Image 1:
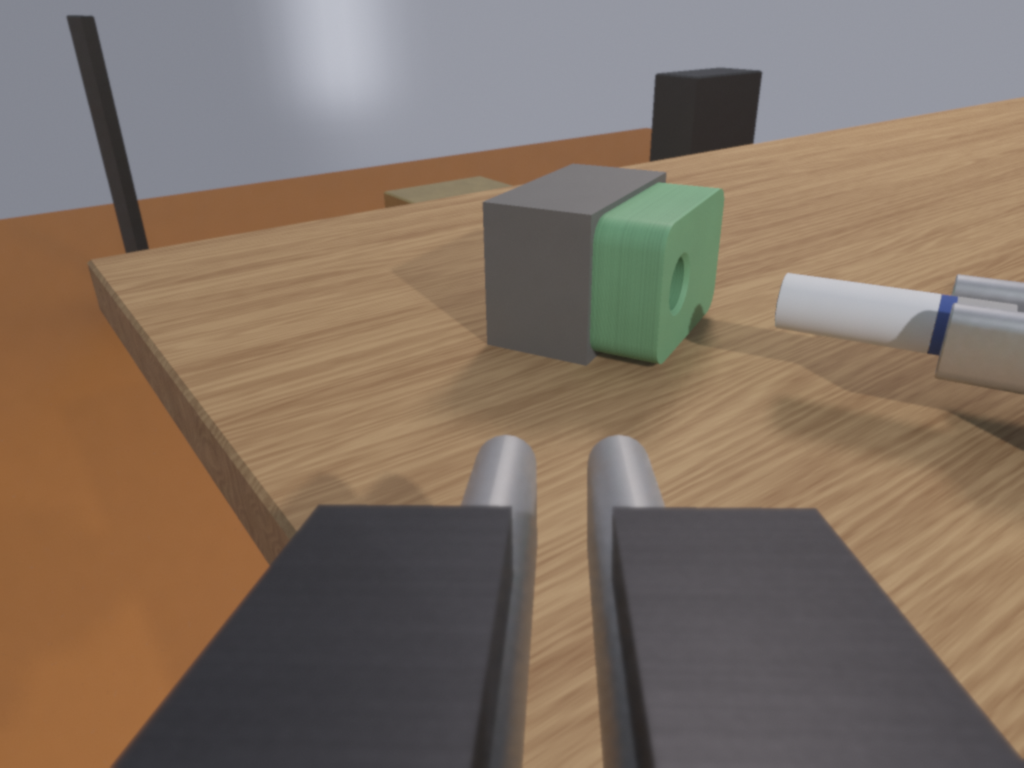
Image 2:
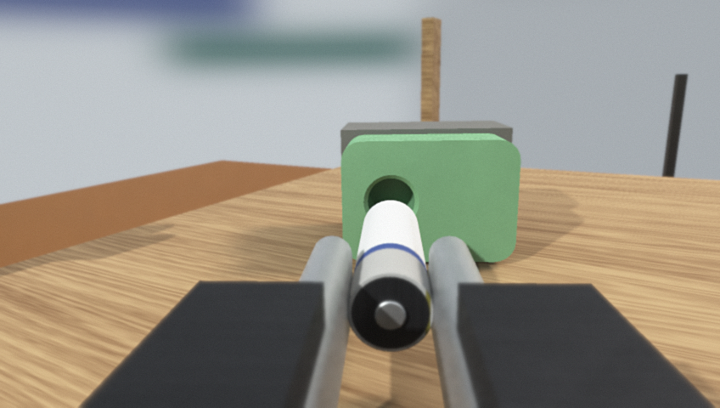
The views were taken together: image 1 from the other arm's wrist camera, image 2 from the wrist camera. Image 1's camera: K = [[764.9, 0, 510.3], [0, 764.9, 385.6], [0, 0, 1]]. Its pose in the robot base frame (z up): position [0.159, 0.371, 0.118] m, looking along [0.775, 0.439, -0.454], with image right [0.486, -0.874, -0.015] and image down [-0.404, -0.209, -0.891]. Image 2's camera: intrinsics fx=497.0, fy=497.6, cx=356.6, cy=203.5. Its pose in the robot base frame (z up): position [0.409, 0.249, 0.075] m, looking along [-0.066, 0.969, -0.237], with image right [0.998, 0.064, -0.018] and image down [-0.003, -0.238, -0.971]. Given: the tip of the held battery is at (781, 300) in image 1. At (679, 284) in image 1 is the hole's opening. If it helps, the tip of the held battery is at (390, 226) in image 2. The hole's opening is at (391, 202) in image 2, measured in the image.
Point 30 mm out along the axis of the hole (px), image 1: (767, 297)
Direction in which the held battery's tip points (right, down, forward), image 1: [-0.87, -0.21, 0.44]
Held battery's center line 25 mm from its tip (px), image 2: (390, 251)
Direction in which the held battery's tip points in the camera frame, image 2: [0.07, -0.24, 0.97]
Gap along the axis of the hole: 0.0346 m
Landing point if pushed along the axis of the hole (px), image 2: (390, 202)
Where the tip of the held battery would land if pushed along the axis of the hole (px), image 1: (679, 284)
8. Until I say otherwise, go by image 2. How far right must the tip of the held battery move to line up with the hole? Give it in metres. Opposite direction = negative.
0.0003
